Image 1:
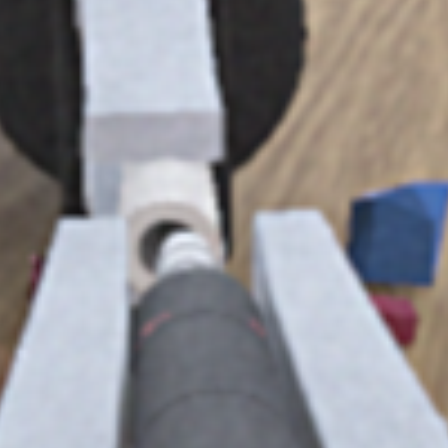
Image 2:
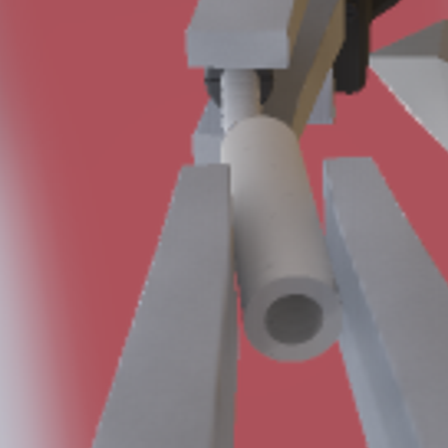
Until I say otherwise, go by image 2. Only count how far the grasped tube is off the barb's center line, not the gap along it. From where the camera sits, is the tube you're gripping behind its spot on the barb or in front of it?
In front
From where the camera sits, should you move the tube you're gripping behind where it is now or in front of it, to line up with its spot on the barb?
Behind
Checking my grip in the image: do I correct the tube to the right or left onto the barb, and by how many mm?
Left, 2 mm
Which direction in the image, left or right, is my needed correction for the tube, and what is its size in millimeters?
Left, 2 mm
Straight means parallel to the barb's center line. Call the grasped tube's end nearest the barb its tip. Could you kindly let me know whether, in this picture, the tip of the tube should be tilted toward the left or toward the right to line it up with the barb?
The tip should be tilted toward the right.
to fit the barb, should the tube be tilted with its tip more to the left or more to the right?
right
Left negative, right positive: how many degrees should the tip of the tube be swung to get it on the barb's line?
2°
